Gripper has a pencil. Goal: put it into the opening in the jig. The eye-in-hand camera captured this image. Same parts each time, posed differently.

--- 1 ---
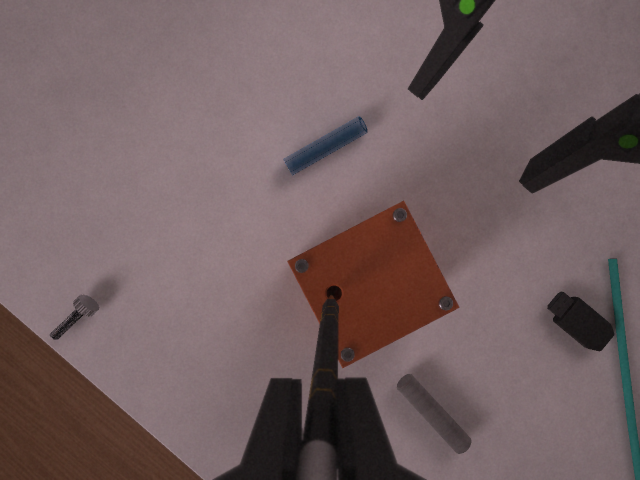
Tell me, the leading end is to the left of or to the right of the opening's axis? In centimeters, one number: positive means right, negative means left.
-0.14
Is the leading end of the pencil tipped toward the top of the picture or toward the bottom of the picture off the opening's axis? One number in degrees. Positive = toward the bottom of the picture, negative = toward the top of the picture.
-8
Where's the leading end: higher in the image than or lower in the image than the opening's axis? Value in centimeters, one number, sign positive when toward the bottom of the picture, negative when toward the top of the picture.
0.06
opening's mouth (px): (334, 293)

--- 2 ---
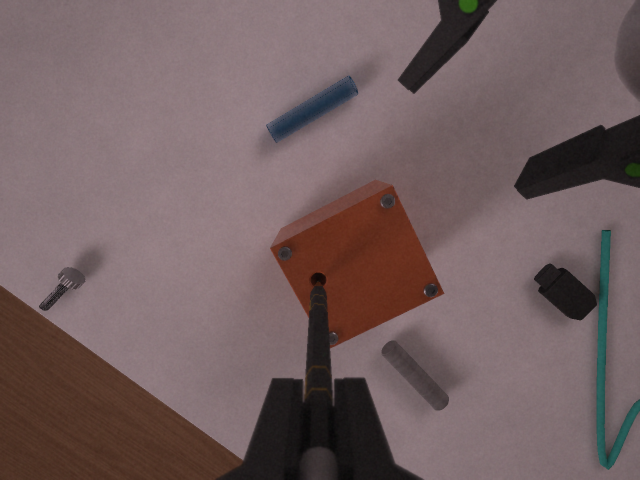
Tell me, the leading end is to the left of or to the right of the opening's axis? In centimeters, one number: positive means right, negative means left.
0.00
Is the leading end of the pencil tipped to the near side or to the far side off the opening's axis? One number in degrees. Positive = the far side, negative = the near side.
0
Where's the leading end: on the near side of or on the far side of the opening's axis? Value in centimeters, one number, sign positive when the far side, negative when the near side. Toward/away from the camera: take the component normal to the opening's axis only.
0.00
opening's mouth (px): (318, 280)

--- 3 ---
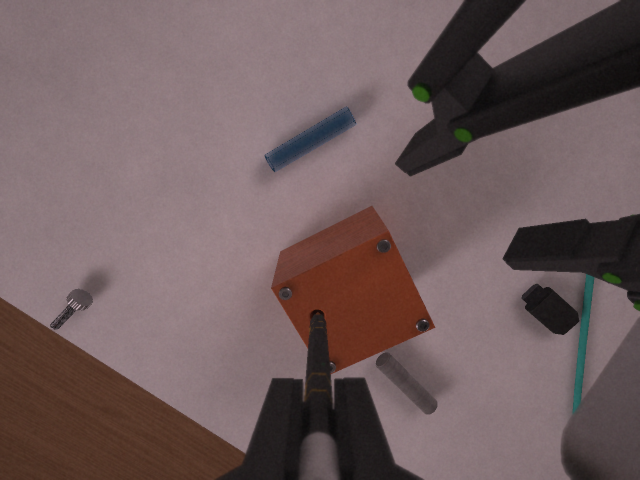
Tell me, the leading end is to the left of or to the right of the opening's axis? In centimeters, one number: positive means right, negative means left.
0.04
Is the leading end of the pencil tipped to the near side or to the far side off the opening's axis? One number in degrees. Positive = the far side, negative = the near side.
15
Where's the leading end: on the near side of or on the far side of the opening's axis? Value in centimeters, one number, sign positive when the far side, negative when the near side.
-0.71
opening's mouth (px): (317, 316)

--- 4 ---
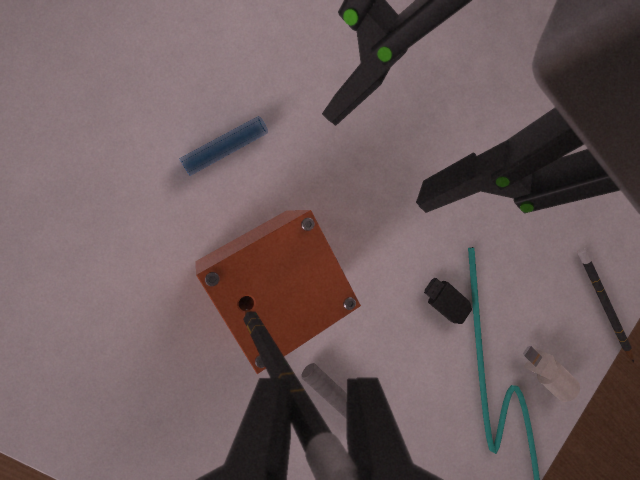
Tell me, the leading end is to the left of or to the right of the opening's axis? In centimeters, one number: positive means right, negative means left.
-0.12
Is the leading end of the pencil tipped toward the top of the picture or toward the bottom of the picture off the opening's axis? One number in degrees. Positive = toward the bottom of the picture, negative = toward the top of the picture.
0
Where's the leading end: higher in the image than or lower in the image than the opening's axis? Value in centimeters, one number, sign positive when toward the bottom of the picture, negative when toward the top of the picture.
0.07
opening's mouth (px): (246, 303)

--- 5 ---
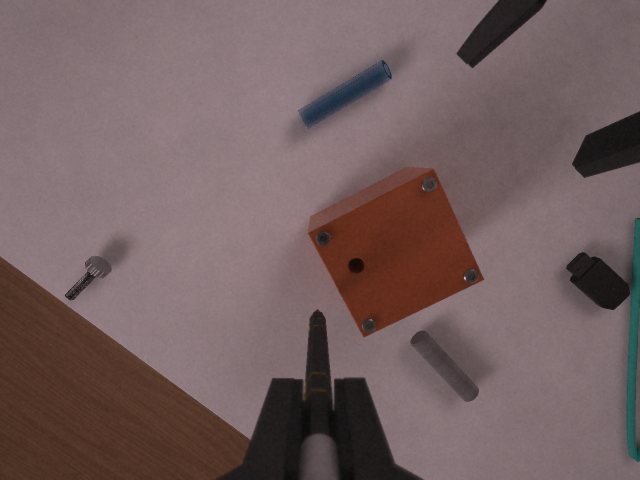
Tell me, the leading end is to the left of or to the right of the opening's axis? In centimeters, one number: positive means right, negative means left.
-2.18
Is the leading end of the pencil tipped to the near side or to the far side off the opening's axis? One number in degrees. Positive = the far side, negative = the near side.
8
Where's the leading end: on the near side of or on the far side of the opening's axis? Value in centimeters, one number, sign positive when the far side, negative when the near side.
1.89
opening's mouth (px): (356, 266)

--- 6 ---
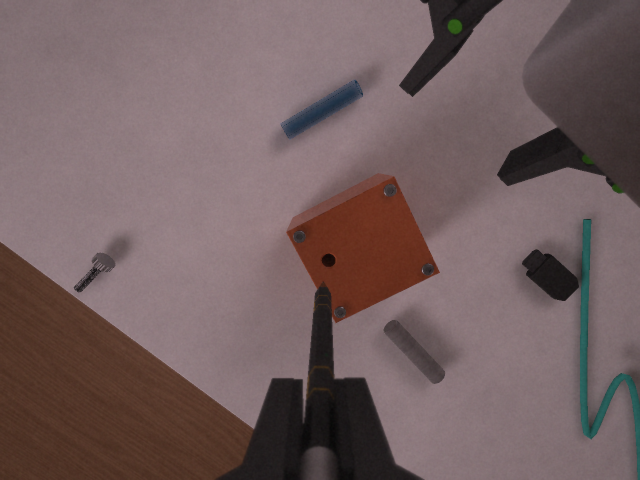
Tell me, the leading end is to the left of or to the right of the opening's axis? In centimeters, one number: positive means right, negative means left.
-0.33
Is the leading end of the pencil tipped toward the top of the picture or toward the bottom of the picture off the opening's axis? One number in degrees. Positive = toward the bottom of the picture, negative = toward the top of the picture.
0
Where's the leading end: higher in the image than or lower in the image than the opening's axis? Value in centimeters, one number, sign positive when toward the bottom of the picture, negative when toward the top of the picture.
0.36
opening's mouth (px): (328, 260)

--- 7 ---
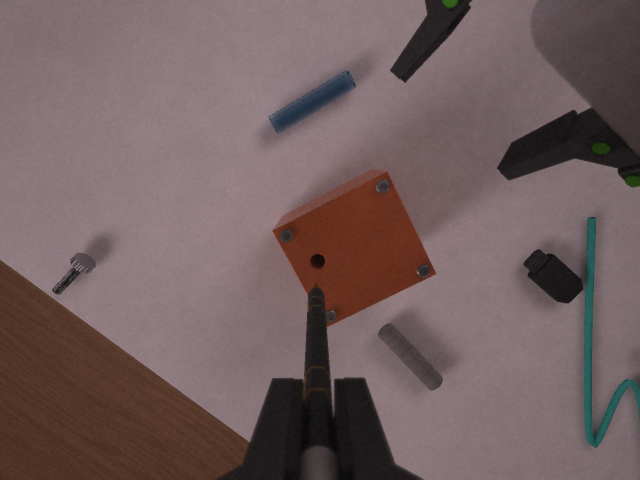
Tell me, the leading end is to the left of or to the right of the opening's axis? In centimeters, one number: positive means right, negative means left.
-0.08
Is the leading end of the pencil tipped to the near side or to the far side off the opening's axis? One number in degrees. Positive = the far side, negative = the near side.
1
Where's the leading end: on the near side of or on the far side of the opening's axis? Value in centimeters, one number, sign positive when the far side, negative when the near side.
0.72
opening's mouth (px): (317, 261)

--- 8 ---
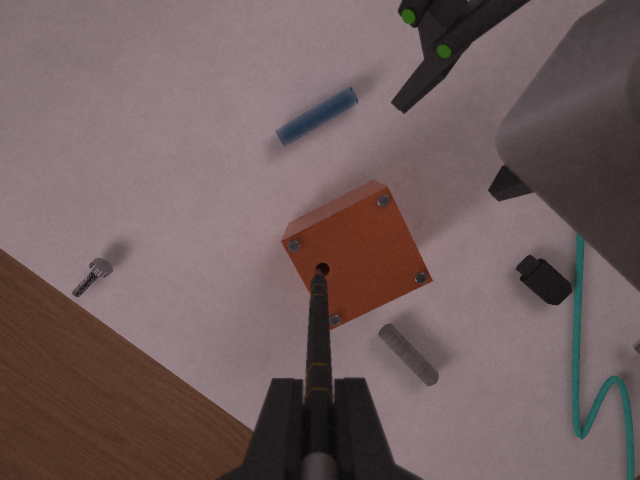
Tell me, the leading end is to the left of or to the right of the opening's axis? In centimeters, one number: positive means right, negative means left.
-0.21
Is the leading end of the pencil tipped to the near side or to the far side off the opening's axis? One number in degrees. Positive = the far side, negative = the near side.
-2
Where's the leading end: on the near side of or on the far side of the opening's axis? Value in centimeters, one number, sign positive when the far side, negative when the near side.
-0.95
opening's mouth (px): (323, 269)
